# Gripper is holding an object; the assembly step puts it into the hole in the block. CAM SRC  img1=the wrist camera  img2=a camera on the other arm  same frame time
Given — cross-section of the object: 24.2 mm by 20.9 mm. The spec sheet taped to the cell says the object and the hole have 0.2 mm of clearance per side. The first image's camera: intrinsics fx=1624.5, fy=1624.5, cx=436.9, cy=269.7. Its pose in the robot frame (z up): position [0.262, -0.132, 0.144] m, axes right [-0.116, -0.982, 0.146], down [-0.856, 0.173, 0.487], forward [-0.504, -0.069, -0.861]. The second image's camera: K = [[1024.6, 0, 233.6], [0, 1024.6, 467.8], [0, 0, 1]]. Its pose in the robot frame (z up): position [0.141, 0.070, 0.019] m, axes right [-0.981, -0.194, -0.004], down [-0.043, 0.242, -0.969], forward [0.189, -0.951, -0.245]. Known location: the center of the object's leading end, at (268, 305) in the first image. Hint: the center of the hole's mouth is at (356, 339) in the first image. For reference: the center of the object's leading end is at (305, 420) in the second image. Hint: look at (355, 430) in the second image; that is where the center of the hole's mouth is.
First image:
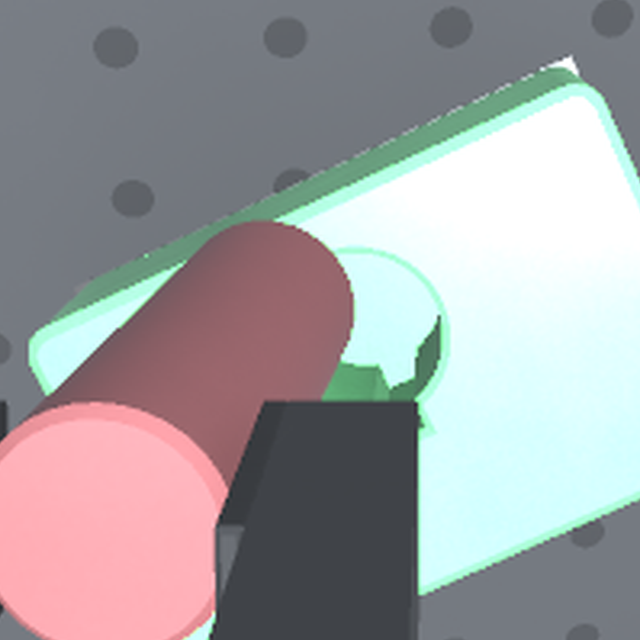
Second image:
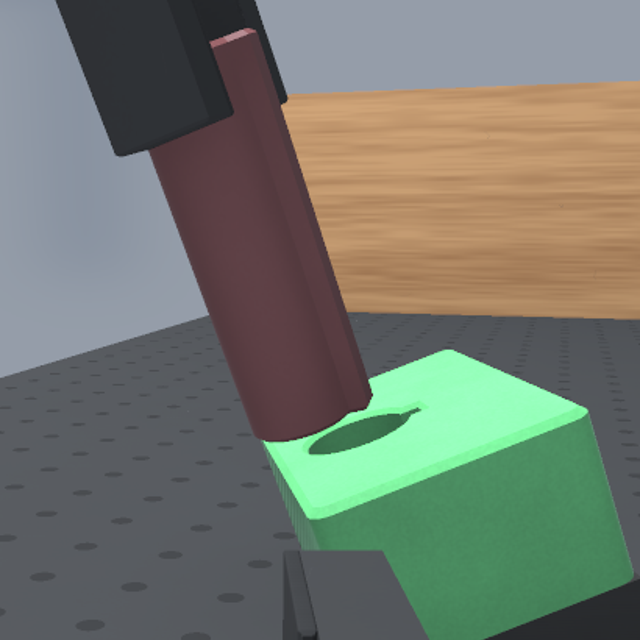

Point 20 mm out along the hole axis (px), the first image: (347, 381)
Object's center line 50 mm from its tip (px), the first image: (164, 448)
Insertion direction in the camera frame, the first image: [0.00, -0.19, 0.98]
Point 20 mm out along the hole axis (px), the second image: (323, 338)
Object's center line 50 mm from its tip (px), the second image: (217, 169)
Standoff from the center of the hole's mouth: 7.5 mm
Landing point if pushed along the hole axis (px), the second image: (317, 455)
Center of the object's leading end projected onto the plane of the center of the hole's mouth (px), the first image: (274, 292)
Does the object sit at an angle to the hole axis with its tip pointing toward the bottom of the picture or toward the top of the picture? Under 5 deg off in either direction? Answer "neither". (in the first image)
neither
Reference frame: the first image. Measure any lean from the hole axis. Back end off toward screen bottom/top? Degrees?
Toward screen bottom, 2°
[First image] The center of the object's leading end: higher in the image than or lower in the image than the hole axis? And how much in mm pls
Higher, 5.9 mm
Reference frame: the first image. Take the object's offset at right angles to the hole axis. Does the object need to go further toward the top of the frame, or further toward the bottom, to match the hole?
Further toward the bottom
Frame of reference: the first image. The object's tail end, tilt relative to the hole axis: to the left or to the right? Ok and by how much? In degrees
Left, 5 deg
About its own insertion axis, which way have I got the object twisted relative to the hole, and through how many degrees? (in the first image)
Clockwise, through 25 degrees.
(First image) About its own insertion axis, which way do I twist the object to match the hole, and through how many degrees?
Counterclockwise, through 25 degrees.
